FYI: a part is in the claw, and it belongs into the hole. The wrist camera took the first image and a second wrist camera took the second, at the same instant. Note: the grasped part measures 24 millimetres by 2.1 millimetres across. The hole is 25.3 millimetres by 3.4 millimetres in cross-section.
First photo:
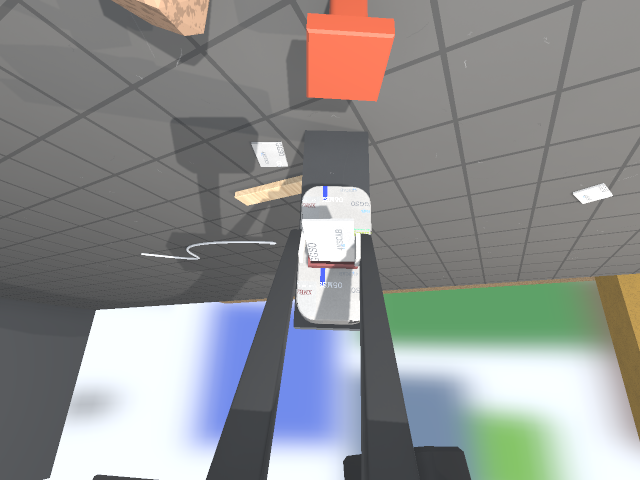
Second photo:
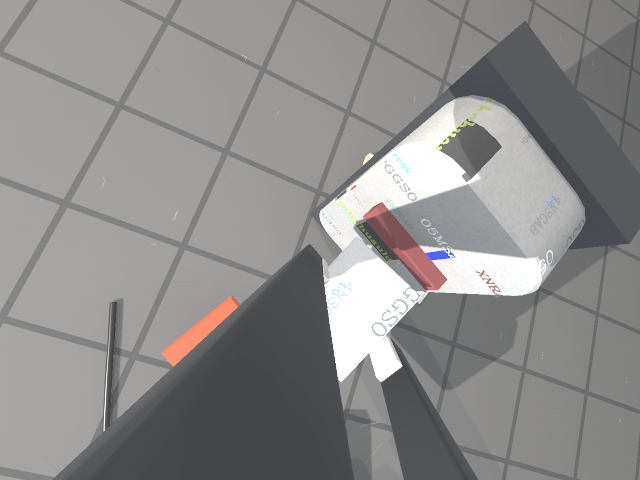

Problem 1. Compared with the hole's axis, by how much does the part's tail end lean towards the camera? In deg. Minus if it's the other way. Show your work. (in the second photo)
If it were straight, the part would be seen about 68° from end-on
It's seen about 87° from end-on
Its tail end leans 87 - 68 = 19° further from the camera, so its leading end points nearer to the camera
Answer: -19
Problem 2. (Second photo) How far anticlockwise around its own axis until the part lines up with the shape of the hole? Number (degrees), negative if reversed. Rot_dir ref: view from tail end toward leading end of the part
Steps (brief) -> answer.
Across its leading end, its midline runs from [357, 236] to [420, 295]
Matched to the hole, that would run from [356, 236] to [420, 296]
So it's rolled about 2° clockwise
Answer: 2
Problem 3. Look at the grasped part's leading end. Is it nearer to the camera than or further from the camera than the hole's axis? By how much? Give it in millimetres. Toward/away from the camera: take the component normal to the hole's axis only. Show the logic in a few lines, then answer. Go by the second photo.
The second photo: leading end at [389, 266], hole at [399, 252]
The first photo: leading end at [332, 259], hole at [333, 261]
Let g be the gap along the axis, d the offset away from the second photo's camera, and s the offset to the right in the second photo
s ≈ 0.6 mm
In the second photo it looks 4.5 mm out along the axis: 0.91 g + 0.42 d = 4.5
In the first photo it looks 0.6 mm out along the axis: 0.29 g + 0.89 d - 0.36 s = 0.6
Solving: g = 5.3 mm, d = -0.8 mm
Answer: 0.8 mm nearer
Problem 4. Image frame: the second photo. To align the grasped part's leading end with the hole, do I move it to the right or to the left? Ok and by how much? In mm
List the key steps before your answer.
Leading end at [389, 266], hole at [399, 252]
Gap along the axis ≈ 5.3 mm
Pushed straight in, it lands at [401, 253]
Its miss has a component of 2.2 px to the right
Scale that way ≈ 3.74 px/mm
Offset = 2.2 / 3.74 = 0.6 mm
Answer: 0.6 mm left
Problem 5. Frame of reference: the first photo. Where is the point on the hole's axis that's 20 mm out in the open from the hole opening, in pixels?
[334, 249]
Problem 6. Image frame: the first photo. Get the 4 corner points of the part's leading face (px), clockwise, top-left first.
[311, 258], [355, 258], [355, 261], [310, 261]
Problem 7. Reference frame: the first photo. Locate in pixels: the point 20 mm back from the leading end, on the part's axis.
[329, 236]
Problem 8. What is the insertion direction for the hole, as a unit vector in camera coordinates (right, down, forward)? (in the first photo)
[0.00, 0.35, 0.94]
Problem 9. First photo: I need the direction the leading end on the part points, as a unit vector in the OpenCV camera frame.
[0.10, 0.62, 0.77]
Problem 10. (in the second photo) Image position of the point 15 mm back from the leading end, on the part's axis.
[351, 307]
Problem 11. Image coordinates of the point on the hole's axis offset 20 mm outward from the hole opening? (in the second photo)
[349, 304]
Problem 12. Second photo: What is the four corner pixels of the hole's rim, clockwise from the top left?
[367, 219], [372, 216], [431, 286], [424, 286]
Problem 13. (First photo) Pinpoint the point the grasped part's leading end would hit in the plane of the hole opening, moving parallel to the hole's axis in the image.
[332, 262]
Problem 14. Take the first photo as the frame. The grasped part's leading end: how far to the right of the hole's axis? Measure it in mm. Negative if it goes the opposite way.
-0.2
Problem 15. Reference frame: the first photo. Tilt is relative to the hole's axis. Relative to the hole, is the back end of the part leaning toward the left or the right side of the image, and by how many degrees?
Toward the left side, 8 degrees
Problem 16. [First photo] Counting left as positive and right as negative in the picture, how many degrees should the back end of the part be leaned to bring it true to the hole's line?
-8°
